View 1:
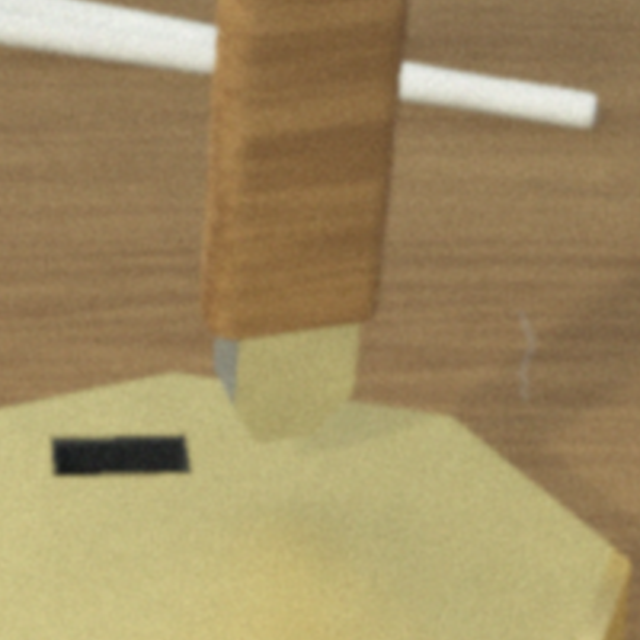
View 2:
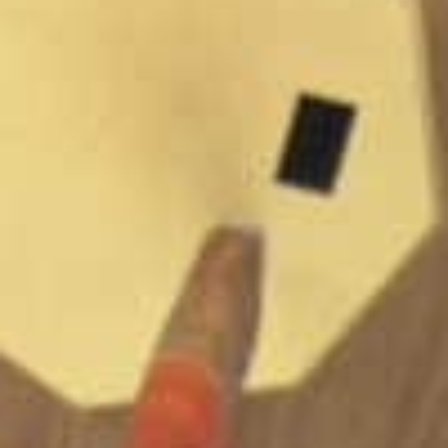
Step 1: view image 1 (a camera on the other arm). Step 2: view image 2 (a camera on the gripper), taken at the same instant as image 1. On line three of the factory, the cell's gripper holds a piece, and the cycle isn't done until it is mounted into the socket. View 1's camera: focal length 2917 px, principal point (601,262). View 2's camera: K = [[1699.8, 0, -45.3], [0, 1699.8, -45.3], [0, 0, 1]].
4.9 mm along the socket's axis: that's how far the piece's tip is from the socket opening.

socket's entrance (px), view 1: (120,455)
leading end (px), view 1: (279,428)
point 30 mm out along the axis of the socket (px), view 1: (125,125)
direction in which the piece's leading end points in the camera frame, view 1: [-0.13, 0.81, 0.57]
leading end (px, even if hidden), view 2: (245,251)
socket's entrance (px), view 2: (315,144)
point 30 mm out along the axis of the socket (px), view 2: (348,247)
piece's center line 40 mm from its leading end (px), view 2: (188,403)
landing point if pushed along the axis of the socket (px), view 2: (242,234)
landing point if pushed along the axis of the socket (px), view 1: (277,480)
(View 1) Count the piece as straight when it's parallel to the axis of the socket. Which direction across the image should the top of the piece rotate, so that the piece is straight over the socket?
Left
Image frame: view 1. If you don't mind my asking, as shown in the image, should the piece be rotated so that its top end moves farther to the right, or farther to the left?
Its top end should move 2° farther to the left.
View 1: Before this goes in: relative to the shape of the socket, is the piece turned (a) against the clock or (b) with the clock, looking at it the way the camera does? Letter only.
a
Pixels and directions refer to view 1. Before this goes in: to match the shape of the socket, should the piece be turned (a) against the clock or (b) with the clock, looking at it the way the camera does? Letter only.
b
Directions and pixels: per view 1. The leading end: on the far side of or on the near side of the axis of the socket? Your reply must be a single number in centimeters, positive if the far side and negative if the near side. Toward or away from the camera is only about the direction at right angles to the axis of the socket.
-0.4
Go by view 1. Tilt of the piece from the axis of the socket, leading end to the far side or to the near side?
far side
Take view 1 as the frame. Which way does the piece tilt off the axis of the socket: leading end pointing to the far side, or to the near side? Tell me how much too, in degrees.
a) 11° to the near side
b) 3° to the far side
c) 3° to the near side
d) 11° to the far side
d
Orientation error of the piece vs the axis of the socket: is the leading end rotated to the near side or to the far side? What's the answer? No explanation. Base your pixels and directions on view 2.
far side
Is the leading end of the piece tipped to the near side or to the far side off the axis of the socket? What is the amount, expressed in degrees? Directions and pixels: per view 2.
far side, 5°
